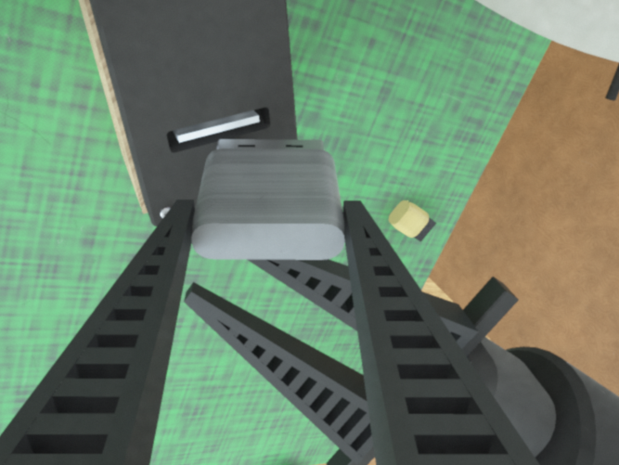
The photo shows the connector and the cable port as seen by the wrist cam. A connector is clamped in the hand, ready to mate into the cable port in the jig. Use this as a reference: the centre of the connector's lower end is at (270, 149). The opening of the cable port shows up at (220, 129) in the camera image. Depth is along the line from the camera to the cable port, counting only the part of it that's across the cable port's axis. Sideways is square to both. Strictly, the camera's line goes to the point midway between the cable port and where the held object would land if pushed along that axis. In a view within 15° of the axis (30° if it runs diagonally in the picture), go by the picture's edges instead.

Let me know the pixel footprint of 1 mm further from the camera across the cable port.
2.9

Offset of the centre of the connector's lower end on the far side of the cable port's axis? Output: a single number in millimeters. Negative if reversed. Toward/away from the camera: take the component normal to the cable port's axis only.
12.4

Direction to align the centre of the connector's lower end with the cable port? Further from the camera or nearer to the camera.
Nearer

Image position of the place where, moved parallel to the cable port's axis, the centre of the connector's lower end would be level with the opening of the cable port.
(262, 139)

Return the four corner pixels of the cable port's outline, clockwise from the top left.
(165, 132), (268, 106), (270, 127), (170, 153)

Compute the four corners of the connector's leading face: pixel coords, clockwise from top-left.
(217, 138), (323, 139), (322, 159), (218, 159)

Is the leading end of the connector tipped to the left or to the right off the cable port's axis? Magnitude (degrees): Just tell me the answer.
Right, 20°

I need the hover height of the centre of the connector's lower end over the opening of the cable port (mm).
7.6 mm

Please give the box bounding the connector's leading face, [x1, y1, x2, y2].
[217, 138, 323, 159]

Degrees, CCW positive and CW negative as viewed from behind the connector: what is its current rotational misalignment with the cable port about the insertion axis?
-5°

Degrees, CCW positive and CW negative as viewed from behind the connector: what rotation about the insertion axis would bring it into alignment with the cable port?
5°
